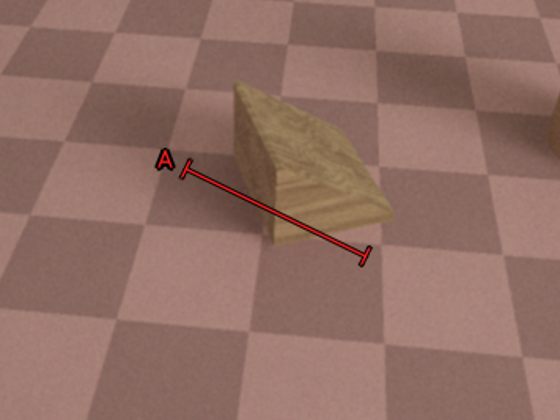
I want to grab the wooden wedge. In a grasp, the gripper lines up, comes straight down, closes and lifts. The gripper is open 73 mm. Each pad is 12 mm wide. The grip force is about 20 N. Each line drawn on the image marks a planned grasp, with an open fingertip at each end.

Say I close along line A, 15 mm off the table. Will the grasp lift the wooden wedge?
No
